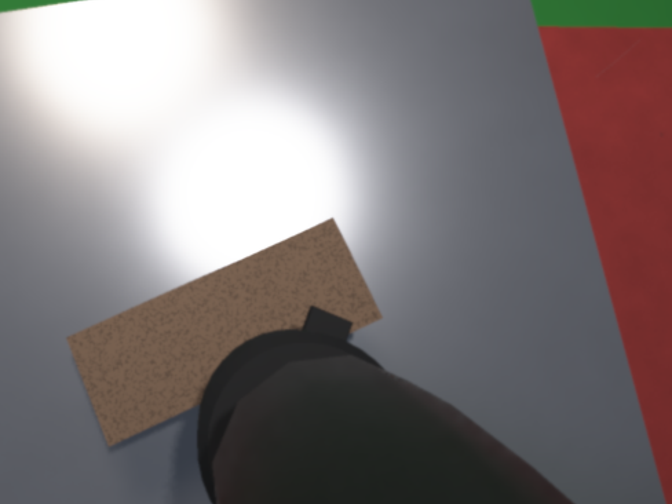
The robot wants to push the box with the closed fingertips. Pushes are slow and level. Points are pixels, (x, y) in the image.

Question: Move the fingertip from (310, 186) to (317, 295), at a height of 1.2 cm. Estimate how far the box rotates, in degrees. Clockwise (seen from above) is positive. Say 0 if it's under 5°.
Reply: 26

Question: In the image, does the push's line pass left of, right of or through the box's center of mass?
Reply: Right of it

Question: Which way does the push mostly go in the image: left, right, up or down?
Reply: down
